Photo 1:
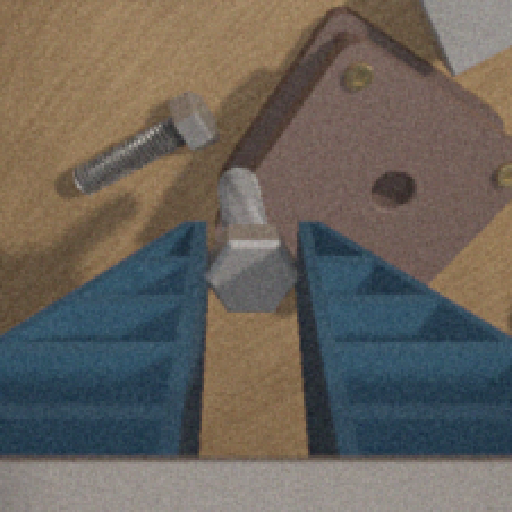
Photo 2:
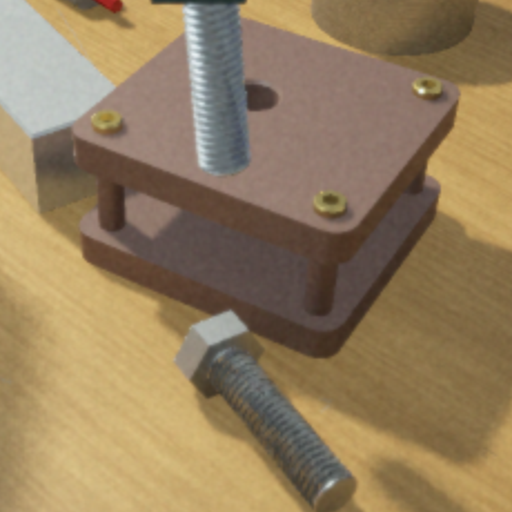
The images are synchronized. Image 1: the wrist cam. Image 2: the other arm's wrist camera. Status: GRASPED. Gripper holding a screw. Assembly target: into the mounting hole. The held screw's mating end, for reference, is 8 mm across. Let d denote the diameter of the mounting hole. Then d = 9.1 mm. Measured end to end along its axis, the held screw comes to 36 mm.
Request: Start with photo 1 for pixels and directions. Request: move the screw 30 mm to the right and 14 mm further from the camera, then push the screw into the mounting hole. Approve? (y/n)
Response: No. Tilt the screw's rear end 5 degrees to the left and 5 degrees further from the camera, pivoting on its tip. Then make that move, and push it straight in.
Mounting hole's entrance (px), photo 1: [392, 192]
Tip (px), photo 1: [238, 185]
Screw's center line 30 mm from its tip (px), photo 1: [249, 259]
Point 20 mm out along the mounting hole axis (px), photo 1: [412, 244]
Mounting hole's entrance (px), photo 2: [254, 94]
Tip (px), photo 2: [225, 163]
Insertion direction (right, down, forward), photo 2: [-0.02, 0.72, 0.69]
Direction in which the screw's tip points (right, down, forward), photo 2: [0.08, 0.77, 0.64]
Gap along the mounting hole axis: 9 mm
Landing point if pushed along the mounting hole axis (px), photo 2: [223, 210]
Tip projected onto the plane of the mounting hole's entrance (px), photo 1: [238, 164]
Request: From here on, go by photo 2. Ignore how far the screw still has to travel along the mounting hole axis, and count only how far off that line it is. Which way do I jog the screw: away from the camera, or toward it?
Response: away
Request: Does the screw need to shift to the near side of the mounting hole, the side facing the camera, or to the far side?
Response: far
